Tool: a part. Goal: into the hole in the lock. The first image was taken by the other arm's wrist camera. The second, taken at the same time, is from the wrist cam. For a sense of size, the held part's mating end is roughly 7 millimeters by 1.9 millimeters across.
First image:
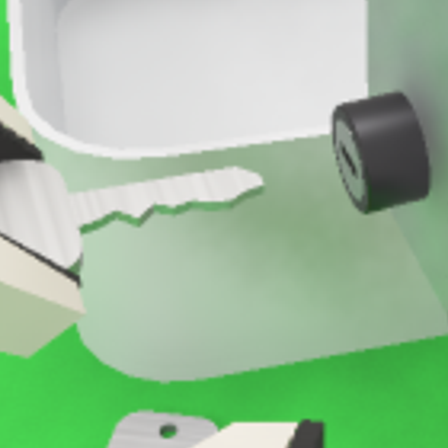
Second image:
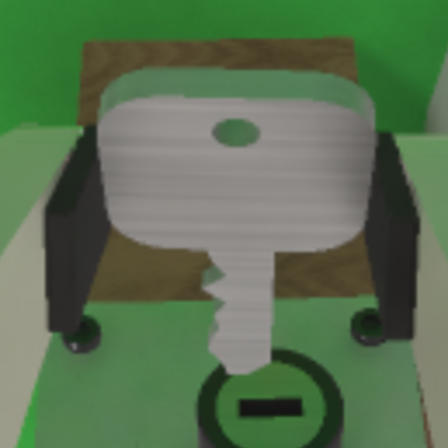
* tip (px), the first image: (261, 184)
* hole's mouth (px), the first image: (349, 160)
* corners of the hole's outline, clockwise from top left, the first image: (340, 138), (357, 169), (357, 182), (341, 151)
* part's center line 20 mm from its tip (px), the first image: (125, 207)
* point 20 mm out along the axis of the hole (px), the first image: (224, 190)
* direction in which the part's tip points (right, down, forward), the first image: [0.89, -0.19, 0.41]
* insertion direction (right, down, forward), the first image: [0.90, -0.26, 0.35]
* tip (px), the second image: (238, 366)
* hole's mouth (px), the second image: (270, 408)
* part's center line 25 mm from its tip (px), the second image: (237, 249)
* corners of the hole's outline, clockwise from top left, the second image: (237, 399), (302, 397), (303, 416), (238, 418)
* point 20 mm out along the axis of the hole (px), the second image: (271, 316)
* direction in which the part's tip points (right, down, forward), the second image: [-0.08, 0.69, 0.72]
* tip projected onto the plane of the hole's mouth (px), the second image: (239, 431)
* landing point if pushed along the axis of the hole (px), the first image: (357, 160)
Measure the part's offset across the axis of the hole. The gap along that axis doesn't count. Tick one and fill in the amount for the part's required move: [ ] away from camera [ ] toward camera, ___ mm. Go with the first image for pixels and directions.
Away from camera, 5 mm
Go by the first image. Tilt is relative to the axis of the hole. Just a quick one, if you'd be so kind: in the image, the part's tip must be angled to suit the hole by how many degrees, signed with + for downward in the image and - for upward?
-4°
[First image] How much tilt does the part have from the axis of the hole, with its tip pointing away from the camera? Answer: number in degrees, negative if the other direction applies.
3
